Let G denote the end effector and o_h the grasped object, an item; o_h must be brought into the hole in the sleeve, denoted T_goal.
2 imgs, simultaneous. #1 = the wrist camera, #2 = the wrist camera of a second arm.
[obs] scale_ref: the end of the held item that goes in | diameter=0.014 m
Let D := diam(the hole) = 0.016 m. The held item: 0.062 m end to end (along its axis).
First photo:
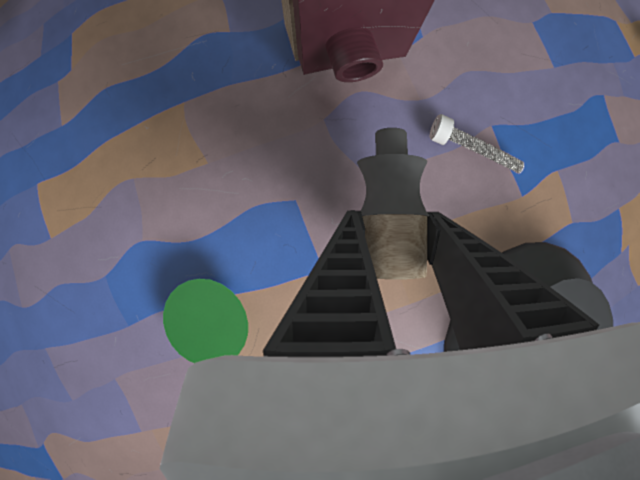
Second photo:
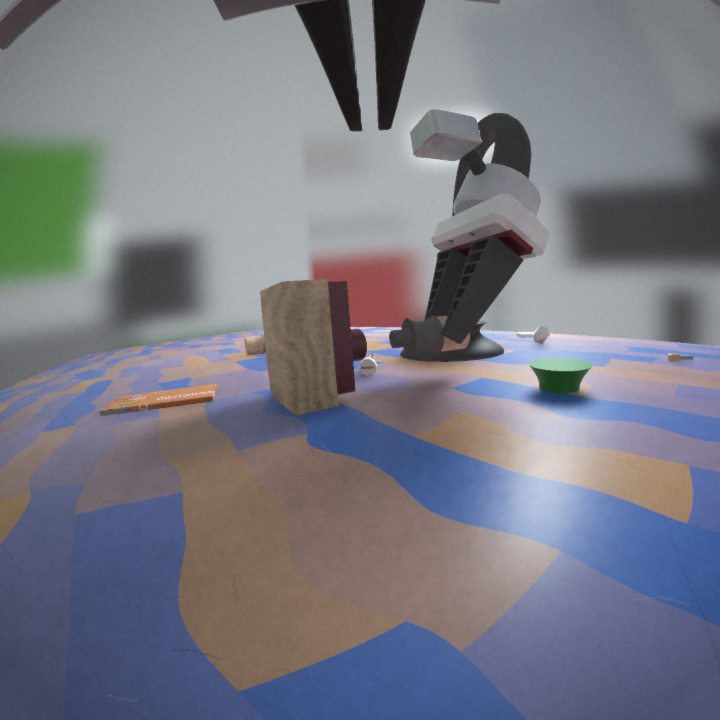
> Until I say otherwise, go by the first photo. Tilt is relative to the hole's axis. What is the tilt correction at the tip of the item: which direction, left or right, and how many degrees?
Left, 13°
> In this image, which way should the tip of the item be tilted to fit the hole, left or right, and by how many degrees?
Left, 13 degrees
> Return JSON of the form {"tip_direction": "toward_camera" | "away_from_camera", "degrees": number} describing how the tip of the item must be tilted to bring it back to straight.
{"tip_direction": "toward_camera", "degrees": 5}
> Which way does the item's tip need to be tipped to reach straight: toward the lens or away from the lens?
Toward the lens, by 5°.
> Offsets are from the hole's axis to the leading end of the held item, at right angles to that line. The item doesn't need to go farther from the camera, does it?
No, it doesn't.
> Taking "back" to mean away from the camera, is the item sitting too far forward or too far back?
too far back
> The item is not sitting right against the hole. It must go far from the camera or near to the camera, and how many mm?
Near to the camera, by 2 mm.
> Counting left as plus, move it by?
5 mm
